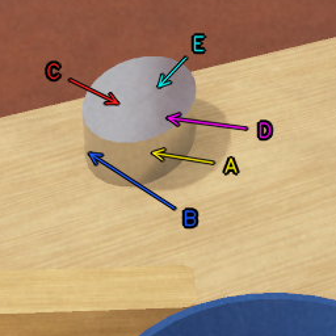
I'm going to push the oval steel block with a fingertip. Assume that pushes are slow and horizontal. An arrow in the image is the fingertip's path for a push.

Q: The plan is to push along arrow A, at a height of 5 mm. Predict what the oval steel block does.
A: It slides, and turns clockwise by about 20° (seen from above).
